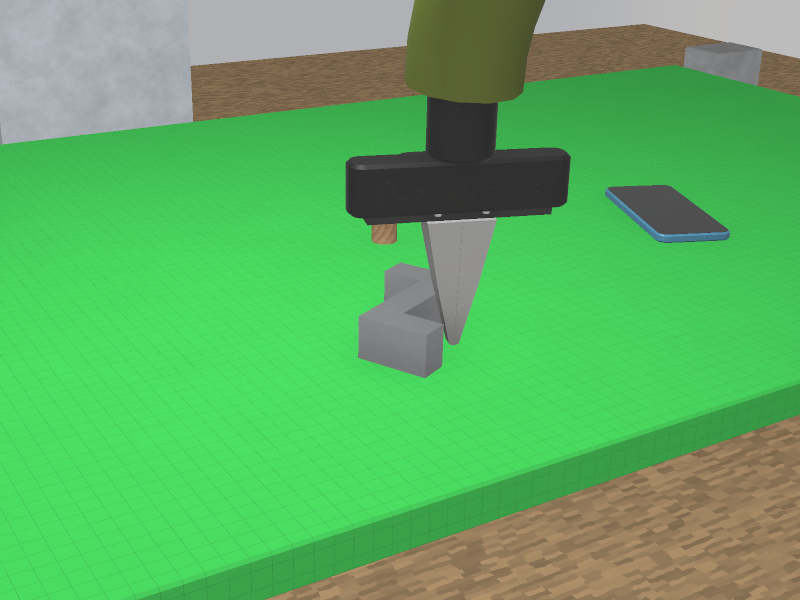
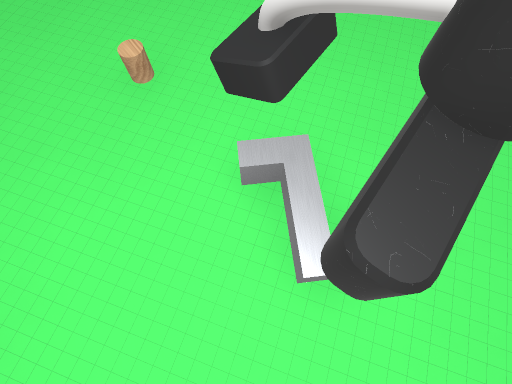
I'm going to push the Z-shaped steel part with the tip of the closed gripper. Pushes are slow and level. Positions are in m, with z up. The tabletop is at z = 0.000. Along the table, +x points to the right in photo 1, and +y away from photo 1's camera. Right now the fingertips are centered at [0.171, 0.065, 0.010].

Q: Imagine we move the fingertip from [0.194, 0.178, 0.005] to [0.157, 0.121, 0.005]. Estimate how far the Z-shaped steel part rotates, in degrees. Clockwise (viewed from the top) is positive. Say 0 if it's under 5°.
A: 0
